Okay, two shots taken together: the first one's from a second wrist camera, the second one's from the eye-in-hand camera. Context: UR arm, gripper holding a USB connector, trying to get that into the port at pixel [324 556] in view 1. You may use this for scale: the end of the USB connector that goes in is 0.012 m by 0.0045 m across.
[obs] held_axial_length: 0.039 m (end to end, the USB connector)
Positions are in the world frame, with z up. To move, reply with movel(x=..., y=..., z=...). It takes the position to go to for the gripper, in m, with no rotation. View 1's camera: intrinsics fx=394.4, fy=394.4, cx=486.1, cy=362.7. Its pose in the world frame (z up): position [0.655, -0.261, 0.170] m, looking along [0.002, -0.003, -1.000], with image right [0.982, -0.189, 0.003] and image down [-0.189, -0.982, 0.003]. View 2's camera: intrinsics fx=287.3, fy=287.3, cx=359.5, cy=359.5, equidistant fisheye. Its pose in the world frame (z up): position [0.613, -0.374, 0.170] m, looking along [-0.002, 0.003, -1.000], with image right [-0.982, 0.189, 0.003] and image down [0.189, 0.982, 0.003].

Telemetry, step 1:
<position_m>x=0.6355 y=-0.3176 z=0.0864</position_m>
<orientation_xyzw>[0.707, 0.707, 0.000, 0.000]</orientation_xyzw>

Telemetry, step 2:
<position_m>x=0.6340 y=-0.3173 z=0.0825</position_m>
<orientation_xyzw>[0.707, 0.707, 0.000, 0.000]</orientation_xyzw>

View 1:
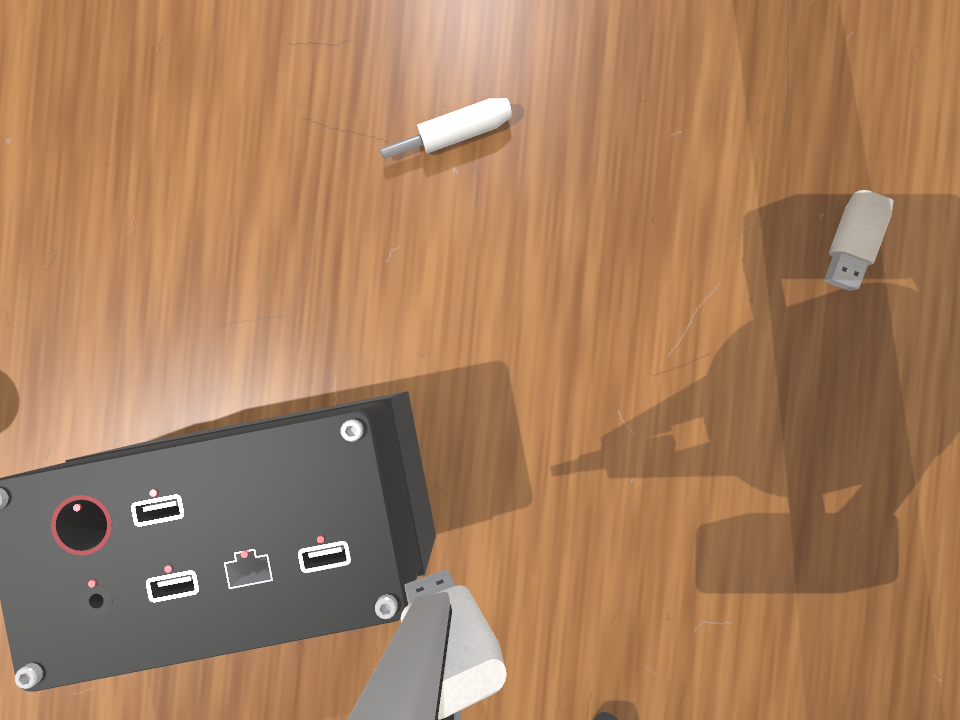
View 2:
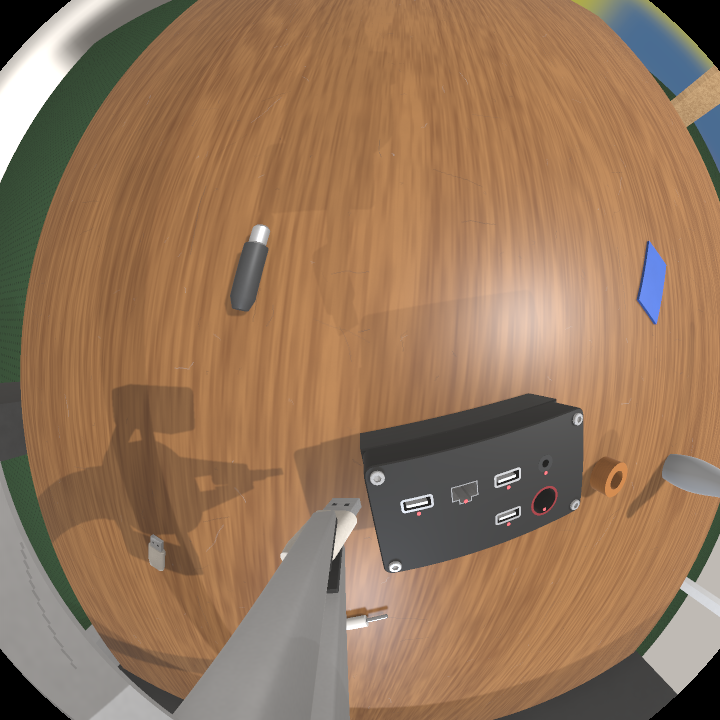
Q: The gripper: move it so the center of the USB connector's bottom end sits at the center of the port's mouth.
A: movel(x=0.6051, y=-0.3069, z=0.0770)

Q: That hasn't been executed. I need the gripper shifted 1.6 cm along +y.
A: movel(x=0.6340, y=-0.3013, z=0.0825)

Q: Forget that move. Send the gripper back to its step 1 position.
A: movel(x=0.6355, y=-0.3176, z=0.0864)

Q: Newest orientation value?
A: [0.707, 0.707, 0.000, 0.000]
